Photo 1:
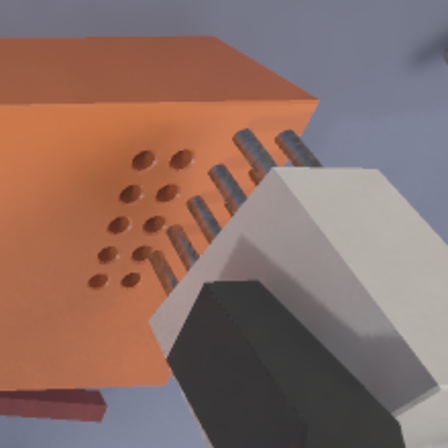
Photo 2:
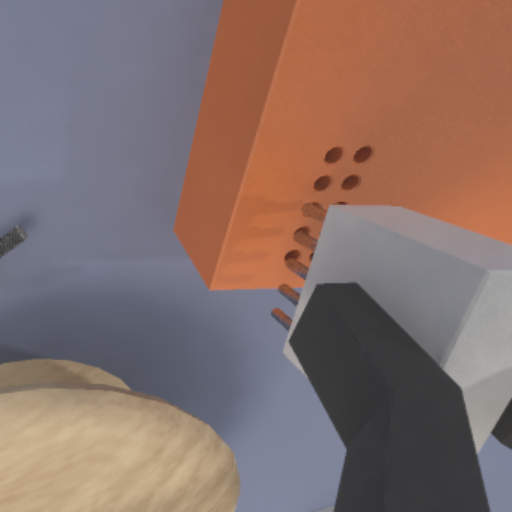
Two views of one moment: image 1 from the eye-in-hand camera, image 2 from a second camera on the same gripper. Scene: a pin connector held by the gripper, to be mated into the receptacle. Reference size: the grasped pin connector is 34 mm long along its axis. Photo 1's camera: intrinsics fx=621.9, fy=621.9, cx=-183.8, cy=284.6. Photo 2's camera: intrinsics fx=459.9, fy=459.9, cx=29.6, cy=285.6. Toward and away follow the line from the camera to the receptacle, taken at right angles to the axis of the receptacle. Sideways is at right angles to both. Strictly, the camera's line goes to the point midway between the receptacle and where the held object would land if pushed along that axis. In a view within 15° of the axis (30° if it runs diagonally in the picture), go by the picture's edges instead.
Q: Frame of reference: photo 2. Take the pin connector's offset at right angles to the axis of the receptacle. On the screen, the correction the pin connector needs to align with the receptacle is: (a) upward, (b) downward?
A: (a) upward

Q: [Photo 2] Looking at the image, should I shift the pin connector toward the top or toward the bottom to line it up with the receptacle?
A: Shift it toward the top of the image.

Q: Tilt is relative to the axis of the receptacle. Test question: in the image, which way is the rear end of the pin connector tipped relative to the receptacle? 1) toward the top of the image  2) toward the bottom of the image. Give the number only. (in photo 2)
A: 1

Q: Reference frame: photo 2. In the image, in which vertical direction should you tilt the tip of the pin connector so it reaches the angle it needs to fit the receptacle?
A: Up

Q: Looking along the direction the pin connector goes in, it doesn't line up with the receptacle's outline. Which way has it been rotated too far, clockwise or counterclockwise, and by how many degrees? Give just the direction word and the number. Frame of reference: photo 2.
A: clockwise 2.5

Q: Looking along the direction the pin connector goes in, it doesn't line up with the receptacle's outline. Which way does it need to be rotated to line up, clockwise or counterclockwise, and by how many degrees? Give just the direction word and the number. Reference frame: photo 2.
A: counterclockwise 2.5

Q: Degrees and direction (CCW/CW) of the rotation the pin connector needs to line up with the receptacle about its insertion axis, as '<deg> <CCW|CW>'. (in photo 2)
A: 2.5 CCW

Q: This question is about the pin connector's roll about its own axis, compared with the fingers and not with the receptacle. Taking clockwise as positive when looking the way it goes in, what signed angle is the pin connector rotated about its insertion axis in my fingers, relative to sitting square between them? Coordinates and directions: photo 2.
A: 2.4°

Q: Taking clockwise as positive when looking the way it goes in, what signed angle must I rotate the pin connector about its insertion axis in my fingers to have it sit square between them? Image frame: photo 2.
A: -2.4°

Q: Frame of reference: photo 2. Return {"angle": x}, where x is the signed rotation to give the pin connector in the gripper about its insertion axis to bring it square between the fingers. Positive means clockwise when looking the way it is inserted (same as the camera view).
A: {"angle": -2.4}

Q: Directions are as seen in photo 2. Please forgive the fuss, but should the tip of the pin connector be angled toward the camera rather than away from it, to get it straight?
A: Yes

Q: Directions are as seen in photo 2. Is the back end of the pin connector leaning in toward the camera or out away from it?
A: toward
